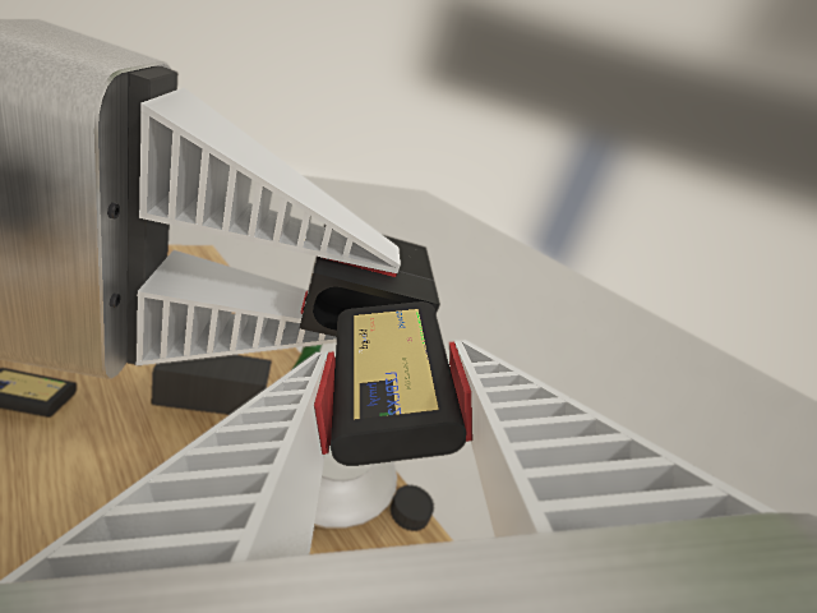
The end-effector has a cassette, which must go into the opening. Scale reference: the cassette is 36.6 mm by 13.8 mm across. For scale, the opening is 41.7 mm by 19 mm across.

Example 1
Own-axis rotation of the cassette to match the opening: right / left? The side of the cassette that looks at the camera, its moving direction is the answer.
Right

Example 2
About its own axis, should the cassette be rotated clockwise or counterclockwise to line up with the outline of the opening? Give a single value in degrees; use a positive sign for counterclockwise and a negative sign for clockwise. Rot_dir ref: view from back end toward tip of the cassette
-22

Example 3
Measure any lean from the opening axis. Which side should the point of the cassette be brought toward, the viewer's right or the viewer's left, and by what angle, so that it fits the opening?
The viewer's right, 2°

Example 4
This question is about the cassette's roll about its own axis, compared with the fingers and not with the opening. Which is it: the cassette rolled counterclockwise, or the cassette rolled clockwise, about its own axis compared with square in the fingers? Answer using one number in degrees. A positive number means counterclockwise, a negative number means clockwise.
0

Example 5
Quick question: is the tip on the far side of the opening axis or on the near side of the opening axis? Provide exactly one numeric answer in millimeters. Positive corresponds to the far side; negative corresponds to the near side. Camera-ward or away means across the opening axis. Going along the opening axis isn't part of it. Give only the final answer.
0.6

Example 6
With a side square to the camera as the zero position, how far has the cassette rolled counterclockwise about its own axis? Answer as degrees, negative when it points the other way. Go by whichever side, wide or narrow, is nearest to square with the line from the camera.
0

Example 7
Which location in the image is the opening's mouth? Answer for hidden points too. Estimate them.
(369, 316)

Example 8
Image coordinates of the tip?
(387, 319)

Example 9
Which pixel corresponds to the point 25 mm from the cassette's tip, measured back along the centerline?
(391, 364)

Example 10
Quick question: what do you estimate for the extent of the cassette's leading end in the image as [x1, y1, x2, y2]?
[339, 302, 434, 336]

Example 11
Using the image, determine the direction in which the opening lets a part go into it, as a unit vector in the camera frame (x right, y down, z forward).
[-0.07, -0.55, 0.83]

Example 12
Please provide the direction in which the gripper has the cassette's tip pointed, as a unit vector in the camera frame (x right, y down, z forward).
[-0.10, -0.57, 0.81]

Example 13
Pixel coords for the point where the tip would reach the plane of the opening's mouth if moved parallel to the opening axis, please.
(386, 317)

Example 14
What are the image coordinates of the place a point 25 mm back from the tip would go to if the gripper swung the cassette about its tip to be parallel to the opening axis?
(389, 363)
